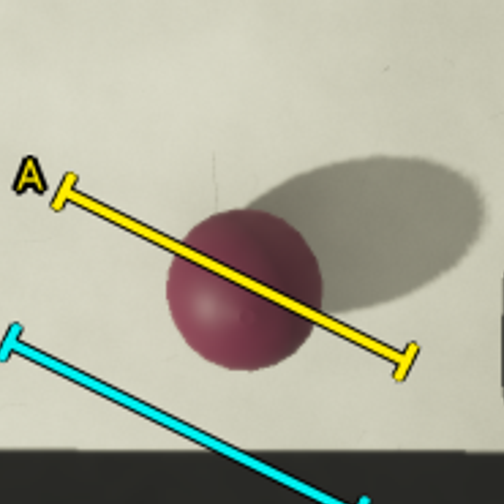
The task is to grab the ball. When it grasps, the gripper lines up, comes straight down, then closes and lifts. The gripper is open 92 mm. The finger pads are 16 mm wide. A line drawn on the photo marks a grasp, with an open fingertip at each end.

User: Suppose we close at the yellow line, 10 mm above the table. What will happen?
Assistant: It's held firmly, and lifts cleanly.
